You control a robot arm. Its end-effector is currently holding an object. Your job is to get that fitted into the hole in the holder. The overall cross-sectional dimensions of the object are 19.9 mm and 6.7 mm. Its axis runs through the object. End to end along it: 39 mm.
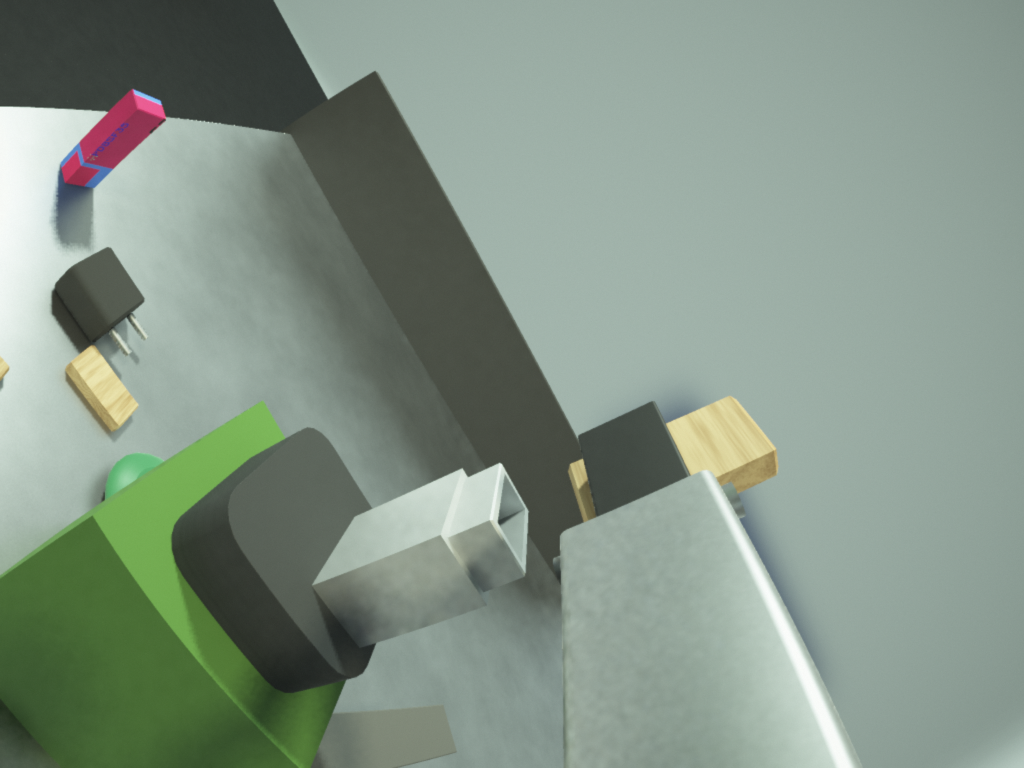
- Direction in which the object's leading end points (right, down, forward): [-0.92, 0.39, 0.10]
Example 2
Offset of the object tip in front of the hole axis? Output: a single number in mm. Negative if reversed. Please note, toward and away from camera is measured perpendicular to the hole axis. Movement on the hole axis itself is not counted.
5.3
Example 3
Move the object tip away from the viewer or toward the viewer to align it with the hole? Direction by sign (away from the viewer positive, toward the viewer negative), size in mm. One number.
5.3
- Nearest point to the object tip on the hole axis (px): [575, 487]
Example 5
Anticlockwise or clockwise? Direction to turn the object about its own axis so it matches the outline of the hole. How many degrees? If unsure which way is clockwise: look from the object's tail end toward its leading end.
Clockwise, 17 degrees
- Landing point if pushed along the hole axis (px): [514, 536]
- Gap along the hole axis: 14.8 mm
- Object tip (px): [580, 507]
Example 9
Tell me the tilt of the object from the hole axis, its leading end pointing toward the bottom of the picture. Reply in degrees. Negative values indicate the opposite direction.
-2
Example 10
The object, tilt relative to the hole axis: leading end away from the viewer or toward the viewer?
Toward
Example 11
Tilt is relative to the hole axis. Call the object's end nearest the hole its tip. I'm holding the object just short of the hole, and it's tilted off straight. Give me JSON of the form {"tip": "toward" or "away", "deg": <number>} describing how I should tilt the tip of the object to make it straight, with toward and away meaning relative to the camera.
{"tip": "away", "deg": 4}
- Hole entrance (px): [512, 514]
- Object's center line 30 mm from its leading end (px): [718, 449]
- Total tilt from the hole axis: 5 degrees
